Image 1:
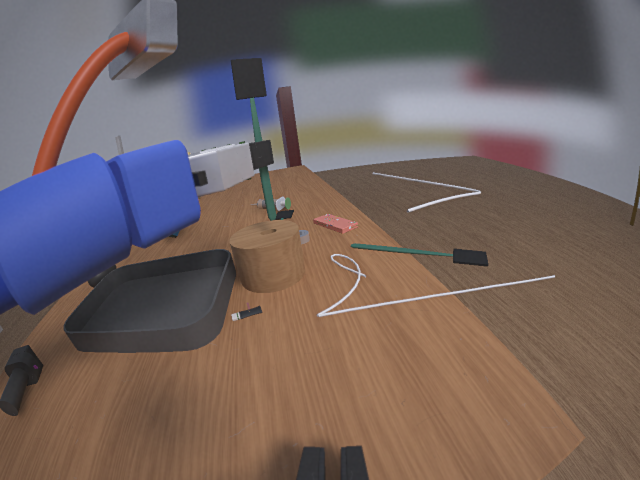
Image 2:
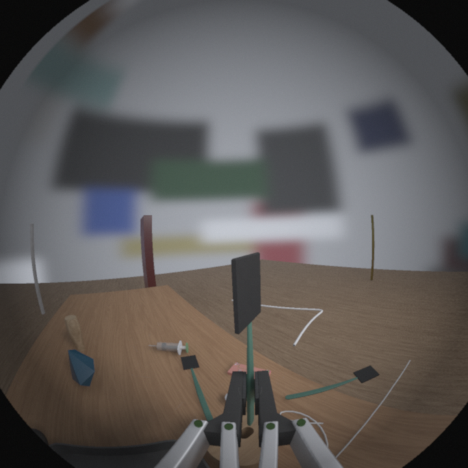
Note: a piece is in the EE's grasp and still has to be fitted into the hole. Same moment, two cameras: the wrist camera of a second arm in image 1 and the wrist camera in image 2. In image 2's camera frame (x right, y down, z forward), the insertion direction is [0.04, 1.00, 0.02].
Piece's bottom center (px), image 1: (272, 219)
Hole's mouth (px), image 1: (268, 231)
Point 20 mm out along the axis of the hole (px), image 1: (264, 213)
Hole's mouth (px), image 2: (246, 432)
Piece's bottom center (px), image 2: (250, 423)
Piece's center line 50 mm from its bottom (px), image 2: (250, 396)
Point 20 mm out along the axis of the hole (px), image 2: (245, 424)
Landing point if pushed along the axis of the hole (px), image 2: (250, 428)
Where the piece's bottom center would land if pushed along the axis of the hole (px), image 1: (274, 230)

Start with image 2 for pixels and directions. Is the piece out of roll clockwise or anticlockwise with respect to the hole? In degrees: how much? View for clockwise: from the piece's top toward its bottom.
Unclear from this view: probably between 5.0 degrees clockwise and 28.0 degrees anticlockwise. A closer look or another angle would help.

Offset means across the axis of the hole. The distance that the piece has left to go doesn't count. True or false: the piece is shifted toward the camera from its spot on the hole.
False

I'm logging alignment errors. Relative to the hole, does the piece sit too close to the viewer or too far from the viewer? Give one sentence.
It sits too far from the viewer.

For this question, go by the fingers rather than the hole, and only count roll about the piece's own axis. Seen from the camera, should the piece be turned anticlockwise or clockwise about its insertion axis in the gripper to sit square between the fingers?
Anticlockwise

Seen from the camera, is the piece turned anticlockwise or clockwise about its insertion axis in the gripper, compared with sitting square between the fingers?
Clockwise

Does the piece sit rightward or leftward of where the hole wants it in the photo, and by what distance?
Rightward, 4 mm

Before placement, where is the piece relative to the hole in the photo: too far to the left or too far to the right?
It's too far to the right.
